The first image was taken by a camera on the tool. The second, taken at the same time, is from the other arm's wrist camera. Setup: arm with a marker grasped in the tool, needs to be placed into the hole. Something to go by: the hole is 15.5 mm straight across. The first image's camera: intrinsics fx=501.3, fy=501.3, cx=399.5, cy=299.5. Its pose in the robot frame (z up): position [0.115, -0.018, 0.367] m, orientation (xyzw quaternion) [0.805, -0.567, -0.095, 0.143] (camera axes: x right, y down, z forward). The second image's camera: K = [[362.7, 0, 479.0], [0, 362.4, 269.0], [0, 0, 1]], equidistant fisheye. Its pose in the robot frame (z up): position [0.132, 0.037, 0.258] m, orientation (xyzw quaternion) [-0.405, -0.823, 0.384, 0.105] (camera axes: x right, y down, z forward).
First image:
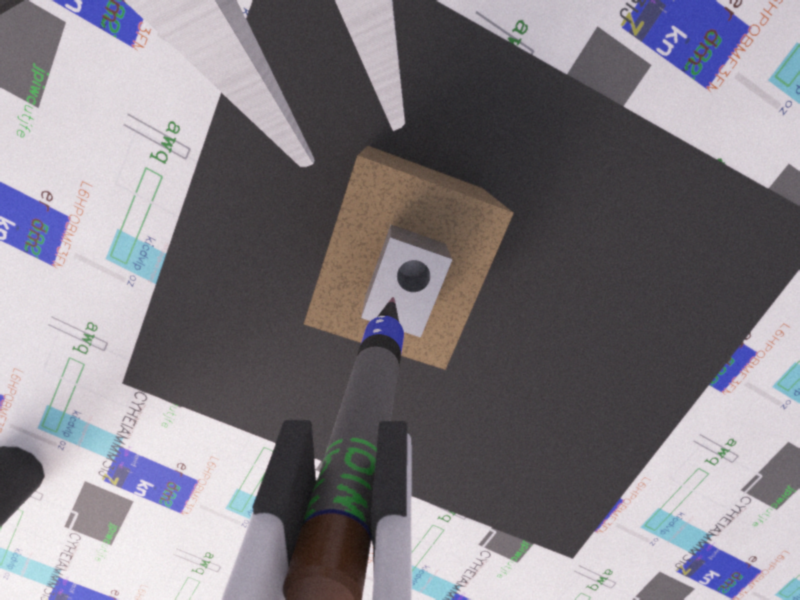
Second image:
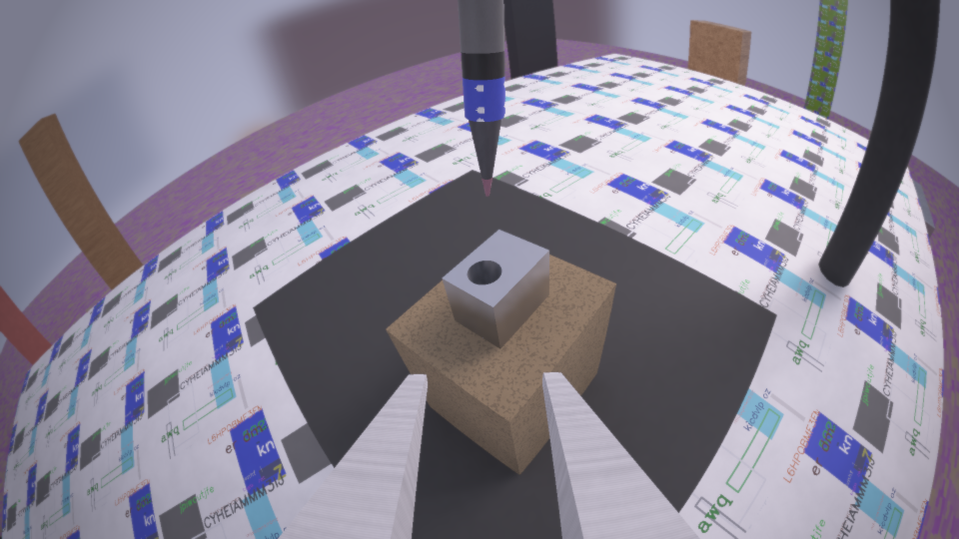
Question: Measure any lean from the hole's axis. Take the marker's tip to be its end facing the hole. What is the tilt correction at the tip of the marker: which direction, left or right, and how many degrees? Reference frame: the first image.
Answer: Left, 5°
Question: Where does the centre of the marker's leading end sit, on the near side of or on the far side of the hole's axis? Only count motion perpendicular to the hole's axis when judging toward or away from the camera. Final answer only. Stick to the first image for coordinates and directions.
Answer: Near side
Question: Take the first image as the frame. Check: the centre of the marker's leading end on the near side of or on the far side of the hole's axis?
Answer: Near side
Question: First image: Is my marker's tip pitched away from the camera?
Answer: No.
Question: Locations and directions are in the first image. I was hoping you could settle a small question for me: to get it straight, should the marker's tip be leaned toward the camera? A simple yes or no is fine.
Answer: No
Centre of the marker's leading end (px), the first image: (393, 298)
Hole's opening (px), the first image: (413, 276)
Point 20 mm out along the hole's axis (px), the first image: (415, 290)
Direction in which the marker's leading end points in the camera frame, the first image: [0.08, -0.39, 0.92]
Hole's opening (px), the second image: (484, 272)
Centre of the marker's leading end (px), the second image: (487, 195)
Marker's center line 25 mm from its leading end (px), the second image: (485, 127)
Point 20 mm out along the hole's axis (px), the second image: (478, 237)
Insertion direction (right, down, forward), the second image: [0.14, 0.72, 0.68]
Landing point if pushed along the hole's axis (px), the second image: (500, 283)
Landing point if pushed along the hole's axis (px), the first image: (393, 266)
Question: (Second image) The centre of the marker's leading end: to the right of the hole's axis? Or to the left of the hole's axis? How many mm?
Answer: 6.1 mm right
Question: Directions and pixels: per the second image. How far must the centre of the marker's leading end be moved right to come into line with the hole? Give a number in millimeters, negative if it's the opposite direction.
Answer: -6.1
